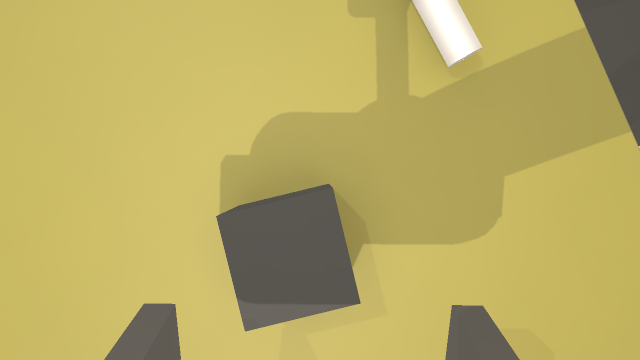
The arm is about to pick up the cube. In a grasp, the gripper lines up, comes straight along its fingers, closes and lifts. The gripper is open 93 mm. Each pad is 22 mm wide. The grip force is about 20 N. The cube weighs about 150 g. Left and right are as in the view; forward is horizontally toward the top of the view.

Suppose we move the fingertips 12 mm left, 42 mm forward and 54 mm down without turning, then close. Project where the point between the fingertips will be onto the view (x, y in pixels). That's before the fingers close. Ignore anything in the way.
(289, 197)

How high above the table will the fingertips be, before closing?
49 mm

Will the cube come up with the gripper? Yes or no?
Yes

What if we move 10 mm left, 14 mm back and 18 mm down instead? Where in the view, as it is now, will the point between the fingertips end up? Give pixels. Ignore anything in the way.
(289, 346)

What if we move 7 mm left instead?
(293, 328)
